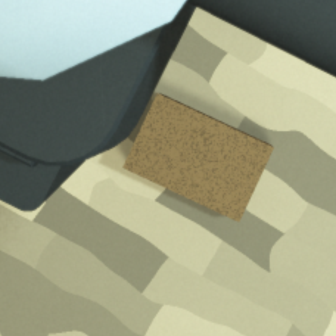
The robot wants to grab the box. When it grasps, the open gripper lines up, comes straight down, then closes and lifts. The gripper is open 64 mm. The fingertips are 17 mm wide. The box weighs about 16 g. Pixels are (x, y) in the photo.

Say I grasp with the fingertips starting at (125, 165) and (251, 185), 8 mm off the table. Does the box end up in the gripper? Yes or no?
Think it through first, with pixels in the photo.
Way in: a finger hits the box at (256, 172).
Answer: No
